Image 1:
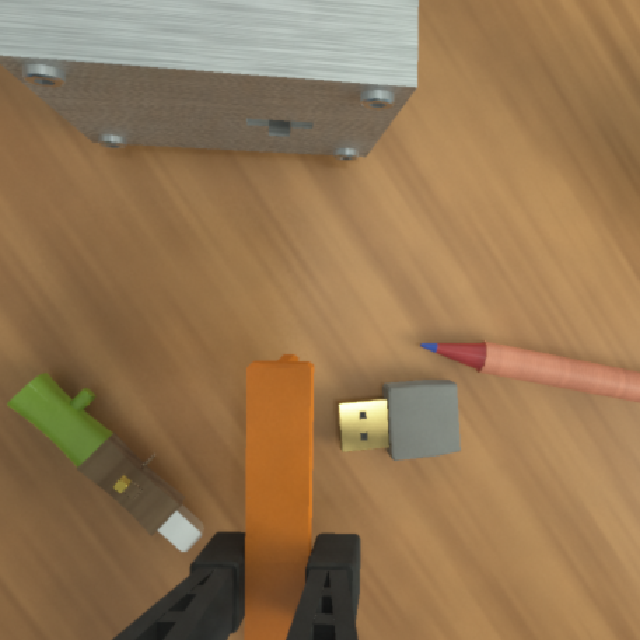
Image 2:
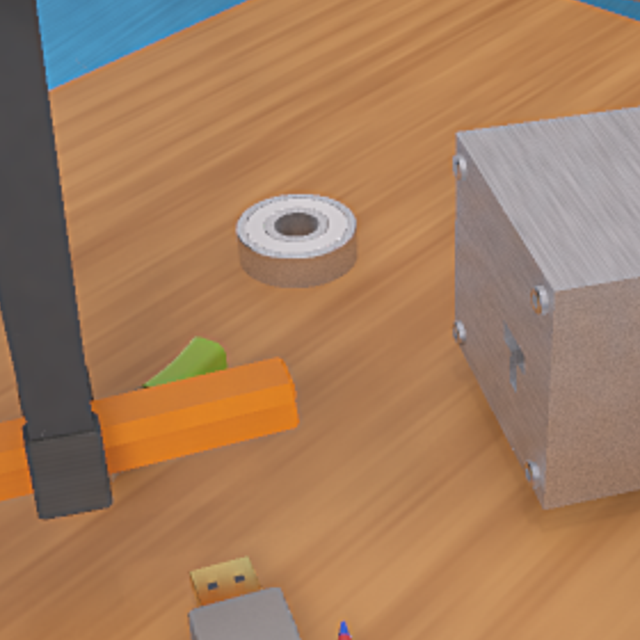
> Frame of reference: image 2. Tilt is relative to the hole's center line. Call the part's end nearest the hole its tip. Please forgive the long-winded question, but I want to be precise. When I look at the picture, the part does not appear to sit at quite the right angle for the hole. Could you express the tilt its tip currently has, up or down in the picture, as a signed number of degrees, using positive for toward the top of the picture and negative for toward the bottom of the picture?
+3°

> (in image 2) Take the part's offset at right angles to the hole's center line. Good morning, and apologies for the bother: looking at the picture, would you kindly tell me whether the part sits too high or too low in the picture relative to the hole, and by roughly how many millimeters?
Too high, by 1.6 mm

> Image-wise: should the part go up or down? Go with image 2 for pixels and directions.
Down

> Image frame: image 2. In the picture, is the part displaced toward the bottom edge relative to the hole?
No

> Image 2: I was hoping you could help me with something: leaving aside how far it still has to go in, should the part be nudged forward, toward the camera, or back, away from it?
back

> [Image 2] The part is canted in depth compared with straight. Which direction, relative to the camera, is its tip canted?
Toward the camera

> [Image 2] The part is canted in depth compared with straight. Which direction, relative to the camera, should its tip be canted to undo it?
Away from the camera

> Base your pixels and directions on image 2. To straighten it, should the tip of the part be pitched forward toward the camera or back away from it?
The tip should be pitched back away from the camera.
